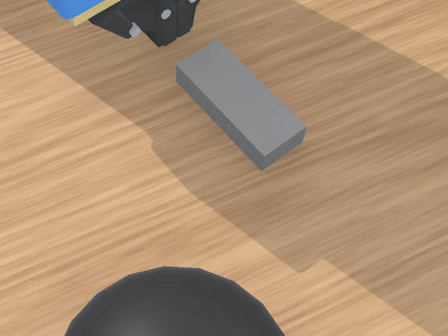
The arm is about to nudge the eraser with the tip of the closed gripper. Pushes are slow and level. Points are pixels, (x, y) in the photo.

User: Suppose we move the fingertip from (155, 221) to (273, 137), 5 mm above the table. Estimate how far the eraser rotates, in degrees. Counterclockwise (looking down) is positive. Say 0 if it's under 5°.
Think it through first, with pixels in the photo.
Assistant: In the photo, it goes mostly right.
The center of mass is at (238, 102).
The push's line passes below the center of mass.
Pushing right, below the center of mass, turns it counterclockwise.
Answer: 43
